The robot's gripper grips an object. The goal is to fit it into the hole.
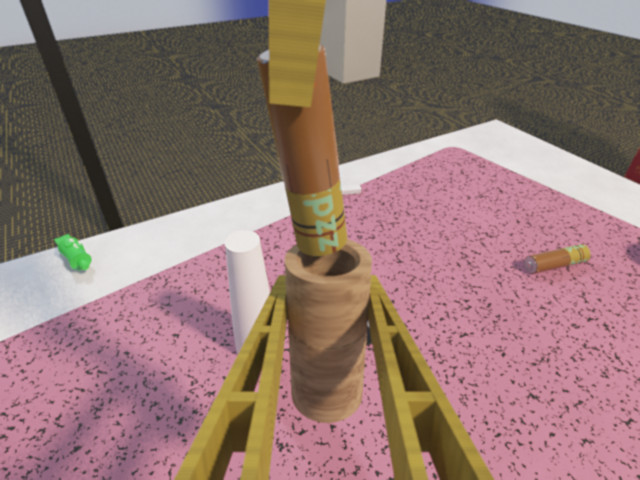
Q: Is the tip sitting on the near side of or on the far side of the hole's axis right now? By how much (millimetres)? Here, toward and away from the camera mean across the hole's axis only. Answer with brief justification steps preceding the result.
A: Tip at (322, 240), hole at (328, 258)
Gap along the axis ≈ 2.0 mm
Pushed straight in, it lands at (322, 246)
Its miss has a component of 11.1 px to the far side
Scale that way ≈ 1.91 px/mm
Offset = 11.1 / 1.91 = 5.8 mm
Final answer: far side, 5.8 mm
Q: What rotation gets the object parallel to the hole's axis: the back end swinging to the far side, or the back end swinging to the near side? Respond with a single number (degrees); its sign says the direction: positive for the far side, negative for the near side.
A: 7
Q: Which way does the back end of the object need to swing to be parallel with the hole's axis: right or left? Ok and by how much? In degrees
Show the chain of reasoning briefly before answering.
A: Tip at (322, 240)
30 mm back along its center line: (305, 140)
If it were straight, that would be at (322, 133)
The difference has a component of 16.5 px left
At about 4.17 px/mm, that's 16.5 / 4.17 = 4.0 mm
Its back end leans asin(4.0 / 30) = 8° that way, so its tip points right
Final answer: right, 8 degrees
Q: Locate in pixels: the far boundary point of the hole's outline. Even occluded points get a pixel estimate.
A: (328, 243)
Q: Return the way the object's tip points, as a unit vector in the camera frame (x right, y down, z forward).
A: [0.13, 0.80, 0.59]
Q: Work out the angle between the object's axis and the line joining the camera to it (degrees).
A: 53 degrees
